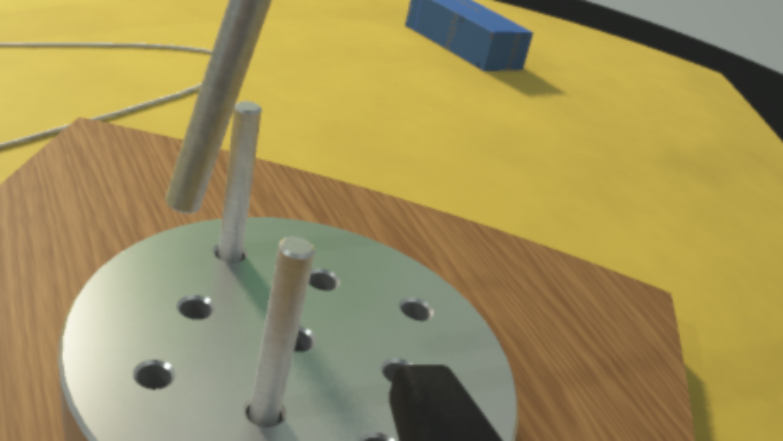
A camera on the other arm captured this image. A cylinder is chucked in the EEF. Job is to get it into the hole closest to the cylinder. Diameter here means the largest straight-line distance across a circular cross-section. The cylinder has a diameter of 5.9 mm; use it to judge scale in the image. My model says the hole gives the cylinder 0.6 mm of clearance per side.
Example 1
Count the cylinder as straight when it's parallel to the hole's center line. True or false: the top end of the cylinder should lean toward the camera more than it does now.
True
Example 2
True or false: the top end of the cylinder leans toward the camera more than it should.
False
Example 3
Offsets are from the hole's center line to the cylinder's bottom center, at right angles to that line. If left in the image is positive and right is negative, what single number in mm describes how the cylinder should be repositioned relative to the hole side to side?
+2.9 mm
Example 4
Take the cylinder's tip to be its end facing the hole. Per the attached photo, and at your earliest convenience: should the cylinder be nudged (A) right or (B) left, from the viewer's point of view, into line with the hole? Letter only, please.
B
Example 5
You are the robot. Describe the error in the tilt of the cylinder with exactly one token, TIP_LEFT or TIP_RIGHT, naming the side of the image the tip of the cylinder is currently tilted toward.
TIP_LEFT
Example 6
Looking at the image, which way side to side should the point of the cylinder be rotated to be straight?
Right
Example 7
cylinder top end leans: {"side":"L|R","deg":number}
{"side":"R","deg":13}
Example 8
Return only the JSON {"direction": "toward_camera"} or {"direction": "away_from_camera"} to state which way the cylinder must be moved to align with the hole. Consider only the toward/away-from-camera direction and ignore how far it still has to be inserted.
{"direction": "away_from_camera"}
